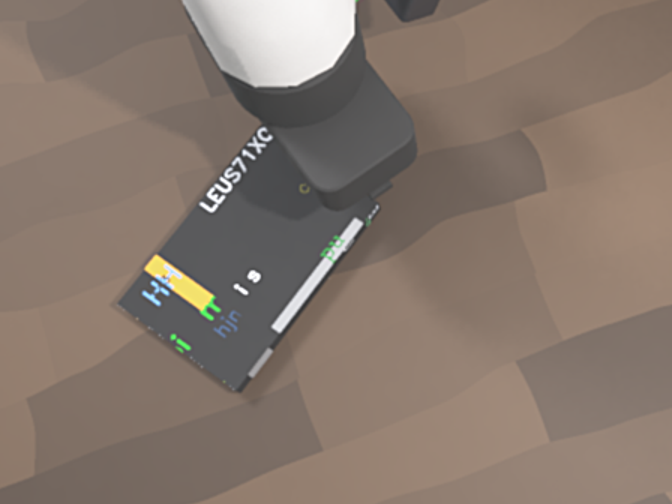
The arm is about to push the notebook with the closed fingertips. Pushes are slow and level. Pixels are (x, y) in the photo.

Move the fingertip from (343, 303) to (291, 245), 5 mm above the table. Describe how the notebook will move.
It slides, and turns counterclockwise by about 20° (seen from above).
